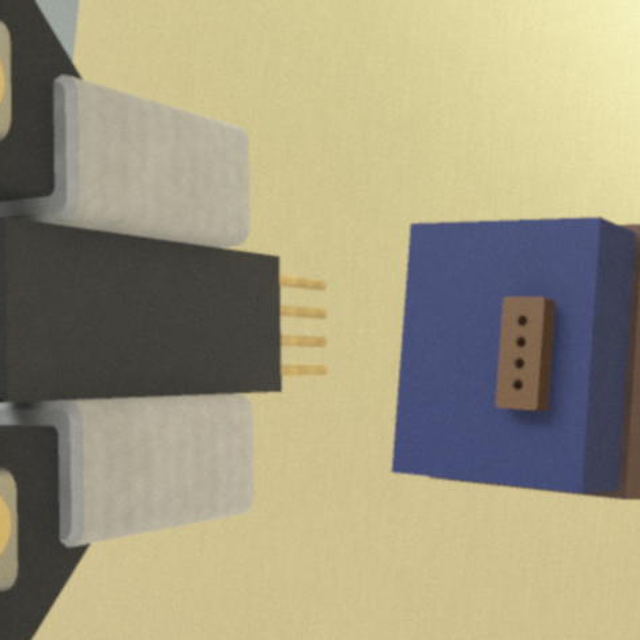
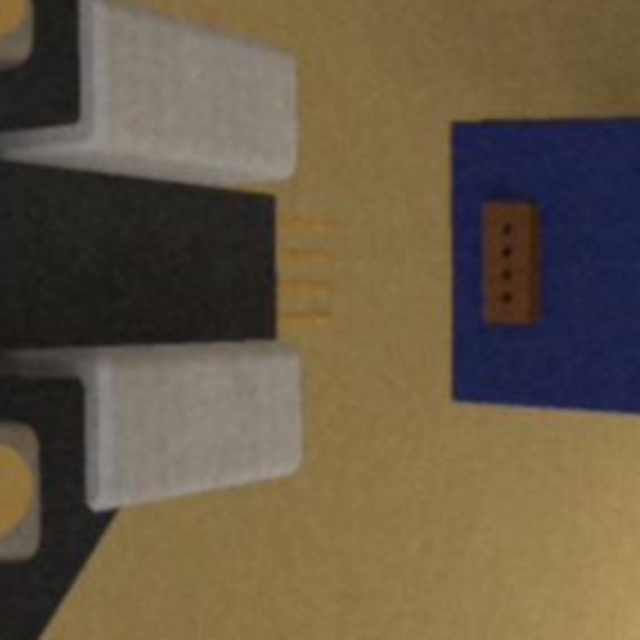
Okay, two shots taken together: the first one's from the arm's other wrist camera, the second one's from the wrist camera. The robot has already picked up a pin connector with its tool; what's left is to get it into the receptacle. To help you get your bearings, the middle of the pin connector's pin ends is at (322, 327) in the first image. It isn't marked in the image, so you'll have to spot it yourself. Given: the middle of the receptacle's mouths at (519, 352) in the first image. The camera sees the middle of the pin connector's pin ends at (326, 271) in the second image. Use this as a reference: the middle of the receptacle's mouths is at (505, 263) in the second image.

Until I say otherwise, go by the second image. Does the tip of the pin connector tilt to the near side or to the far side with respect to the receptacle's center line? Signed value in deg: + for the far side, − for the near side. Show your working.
If it were straight, the pin connector would be seen about 35° from end-on
It's seen about 40° from end-on
Its back end leans 40 - 35 = 5° to the far side, so its tip points to the near side
Answer: -5
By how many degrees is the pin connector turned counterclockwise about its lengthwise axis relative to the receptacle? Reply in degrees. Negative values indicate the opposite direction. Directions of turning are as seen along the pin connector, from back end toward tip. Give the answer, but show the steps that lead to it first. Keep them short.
Across its tip, its midline runs from (326, 220) to (327, 322)
Matched to the receptacle, that would run from (328, 220) to (325, 322)
So it's rolled about 3° counterclockwise
Answer: 3
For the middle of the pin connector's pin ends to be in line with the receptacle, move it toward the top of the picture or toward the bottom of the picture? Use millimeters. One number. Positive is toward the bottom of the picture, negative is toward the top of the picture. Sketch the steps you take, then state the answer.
Tip at (326, 271), receptacle at (505, 263)
Gap along the axis ≈ 33.7 mm
Pushed straight in, it lands at (506, 257)
Its miss has a component of 5.4 px toward the top of the picture
Scale that way ≈ 8.99 px/mm
Offset = 5.4 / 8.99 = 0.6 mm
Answer: 0.6
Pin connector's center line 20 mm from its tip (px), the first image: (149, 319)
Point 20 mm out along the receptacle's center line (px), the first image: (417, 336)
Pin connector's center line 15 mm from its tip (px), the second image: (186, 264)
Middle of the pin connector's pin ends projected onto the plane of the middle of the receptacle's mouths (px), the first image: (518, 357)
